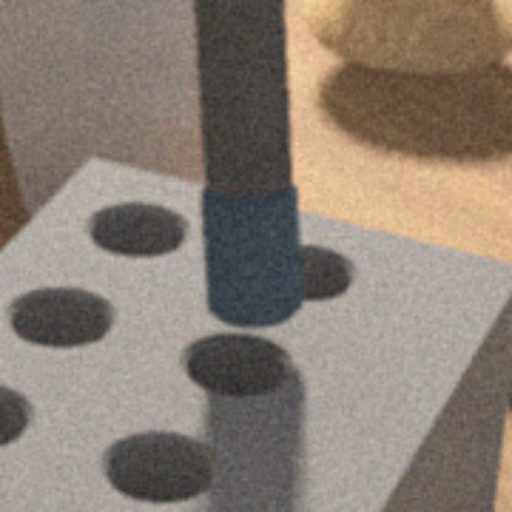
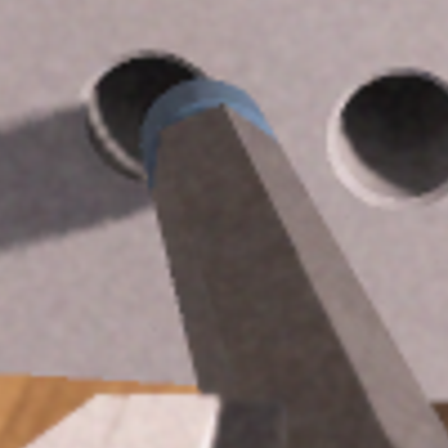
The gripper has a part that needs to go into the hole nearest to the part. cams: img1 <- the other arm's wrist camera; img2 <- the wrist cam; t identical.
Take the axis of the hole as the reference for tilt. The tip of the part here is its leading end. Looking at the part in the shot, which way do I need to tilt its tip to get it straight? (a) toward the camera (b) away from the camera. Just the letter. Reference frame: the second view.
a

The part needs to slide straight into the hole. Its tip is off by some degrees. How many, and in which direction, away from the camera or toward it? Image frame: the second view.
10.7 degrees, away from the camera.

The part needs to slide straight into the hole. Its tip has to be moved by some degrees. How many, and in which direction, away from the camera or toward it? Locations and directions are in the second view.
10.7 degrees, toward the camera.

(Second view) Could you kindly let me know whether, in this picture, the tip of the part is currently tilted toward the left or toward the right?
The tip is tilted toward the left.

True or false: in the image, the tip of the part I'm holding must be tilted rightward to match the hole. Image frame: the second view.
True

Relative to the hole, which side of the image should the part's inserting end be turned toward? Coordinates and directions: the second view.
Right

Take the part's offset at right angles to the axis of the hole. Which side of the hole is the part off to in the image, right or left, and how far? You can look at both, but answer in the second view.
Right, 4.3 mm

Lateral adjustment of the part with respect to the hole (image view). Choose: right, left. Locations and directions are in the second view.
Left

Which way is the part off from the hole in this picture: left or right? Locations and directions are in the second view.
right
